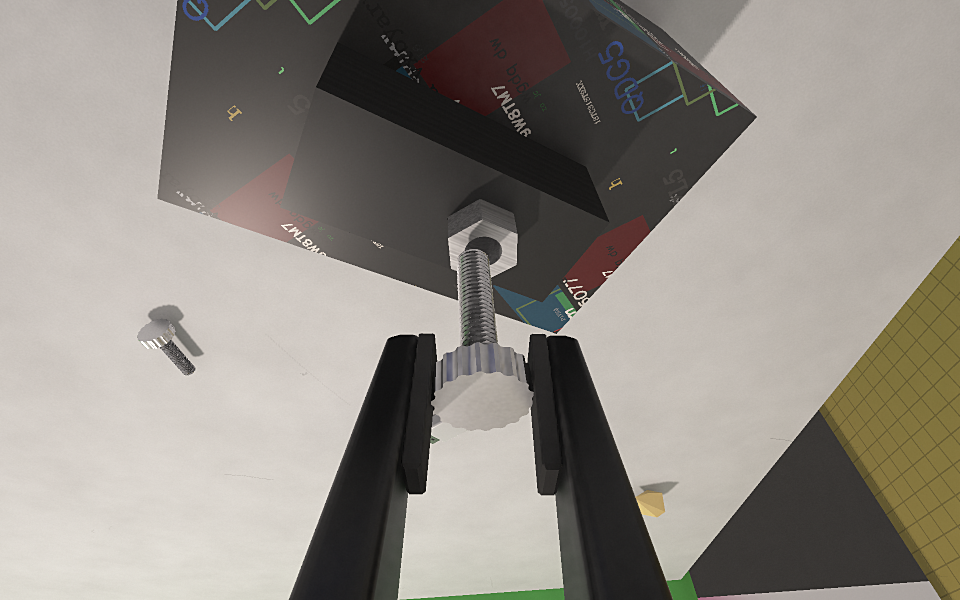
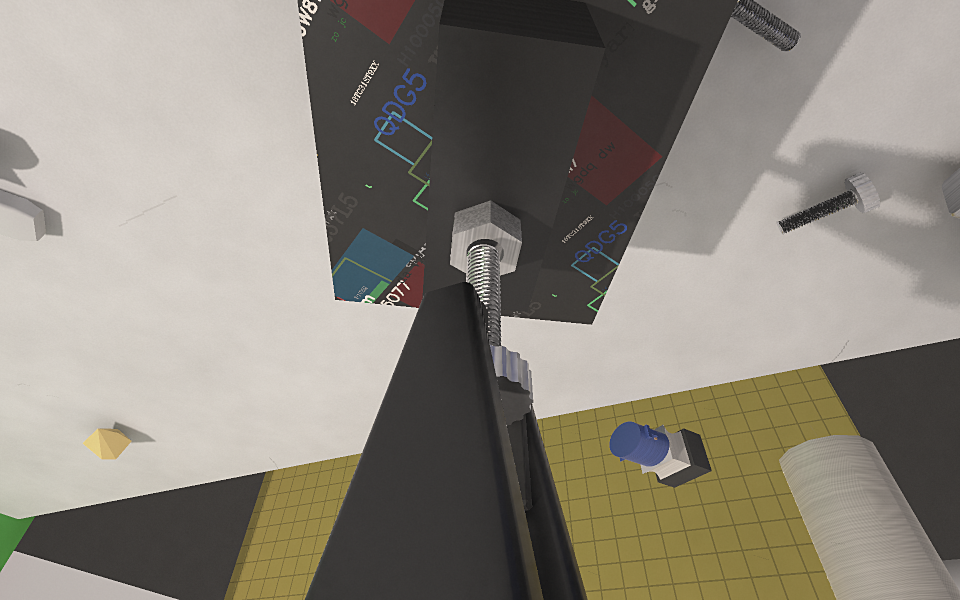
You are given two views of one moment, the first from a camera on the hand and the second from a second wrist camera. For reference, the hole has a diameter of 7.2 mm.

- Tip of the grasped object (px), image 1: (472, 260)
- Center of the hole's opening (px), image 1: (483, 251)
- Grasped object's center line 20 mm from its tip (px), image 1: (478, 343)
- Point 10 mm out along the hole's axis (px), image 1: (486, 287)
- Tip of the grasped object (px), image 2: (483, 255)
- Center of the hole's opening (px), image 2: (485, 253)
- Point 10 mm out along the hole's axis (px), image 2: (484, 291)
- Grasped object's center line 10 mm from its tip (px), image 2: (482, 294)
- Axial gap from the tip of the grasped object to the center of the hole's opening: 3 mm
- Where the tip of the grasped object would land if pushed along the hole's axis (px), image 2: (483, 244)
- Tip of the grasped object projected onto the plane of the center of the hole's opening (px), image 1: (472, 250)

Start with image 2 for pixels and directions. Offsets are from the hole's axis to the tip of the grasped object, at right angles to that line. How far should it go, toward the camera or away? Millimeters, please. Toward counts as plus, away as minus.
-2 mm

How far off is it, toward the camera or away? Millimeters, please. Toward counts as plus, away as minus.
+2 mm
